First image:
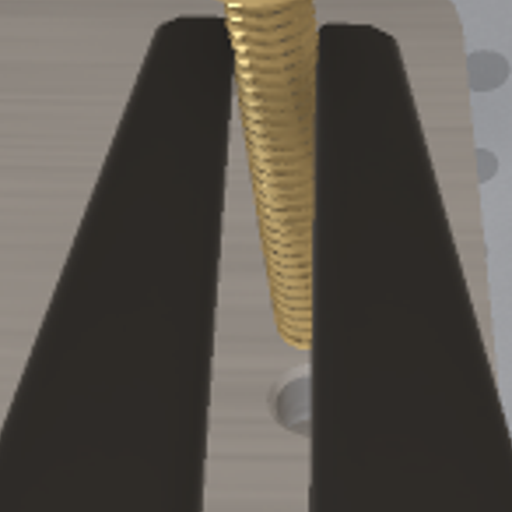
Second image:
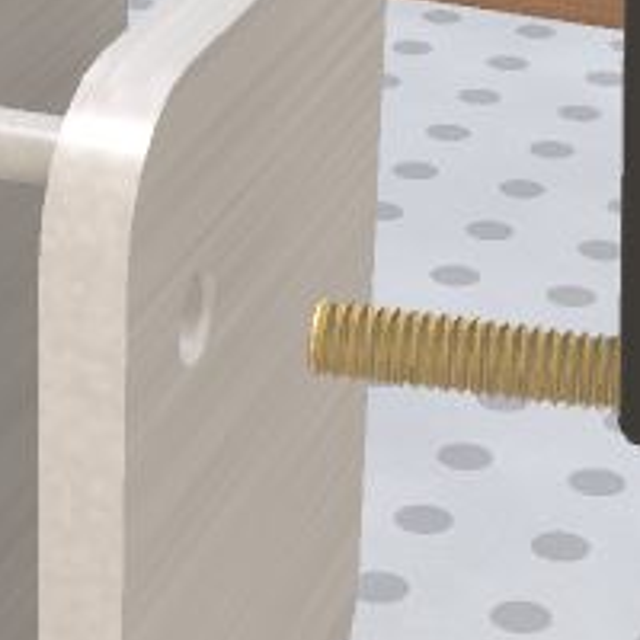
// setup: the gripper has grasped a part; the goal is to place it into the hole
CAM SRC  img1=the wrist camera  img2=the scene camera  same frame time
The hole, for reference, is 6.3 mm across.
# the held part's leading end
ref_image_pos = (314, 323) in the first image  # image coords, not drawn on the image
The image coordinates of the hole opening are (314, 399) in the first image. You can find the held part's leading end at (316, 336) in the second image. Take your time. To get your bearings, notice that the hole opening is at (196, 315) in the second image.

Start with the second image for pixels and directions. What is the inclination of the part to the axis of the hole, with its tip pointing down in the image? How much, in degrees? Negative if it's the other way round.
2

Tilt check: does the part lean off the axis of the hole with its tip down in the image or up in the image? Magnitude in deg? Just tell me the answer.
Down, 2°

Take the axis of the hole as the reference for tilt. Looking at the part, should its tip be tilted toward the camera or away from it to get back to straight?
away

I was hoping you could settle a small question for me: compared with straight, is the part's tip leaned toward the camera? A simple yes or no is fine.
Yes

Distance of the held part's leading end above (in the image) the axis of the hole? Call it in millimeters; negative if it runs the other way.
0.0

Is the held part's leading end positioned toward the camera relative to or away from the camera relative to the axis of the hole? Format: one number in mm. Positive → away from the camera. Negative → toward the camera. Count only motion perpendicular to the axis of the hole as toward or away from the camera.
-0.2

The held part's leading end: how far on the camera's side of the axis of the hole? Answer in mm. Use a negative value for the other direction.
0.2
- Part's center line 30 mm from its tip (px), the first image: (271, 20)
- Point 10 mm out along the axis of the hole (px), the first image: (311, 318)
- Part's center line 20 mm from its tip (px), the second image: (582, 370)
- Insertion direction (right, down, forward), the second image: [-0.97, -0.15, 0.21]
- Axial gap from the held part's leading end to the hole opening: 9.5 mm
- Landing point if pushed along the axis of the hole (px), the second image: (196, 316)
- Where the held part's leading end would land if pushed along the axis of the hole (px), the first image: (316, 399)

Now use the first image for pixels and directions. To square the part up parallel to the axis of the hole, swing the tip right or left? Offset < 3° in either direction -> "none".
Left

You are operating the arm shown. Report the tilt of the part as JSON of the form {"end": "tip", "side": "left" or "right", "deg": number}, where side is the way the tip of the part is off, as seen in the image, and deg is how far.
{"end": "tip", "side": "right", "deg": 4}
